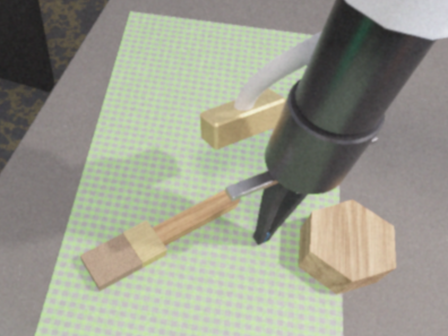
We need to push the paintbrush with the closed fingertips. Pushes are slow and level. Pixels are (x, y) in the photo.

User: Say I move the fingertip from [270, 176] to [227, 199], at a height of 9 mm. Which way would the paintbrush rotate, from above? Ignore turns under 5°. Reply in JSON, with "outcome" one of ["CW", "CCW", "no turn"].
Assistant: {"outcome": "no turn"}
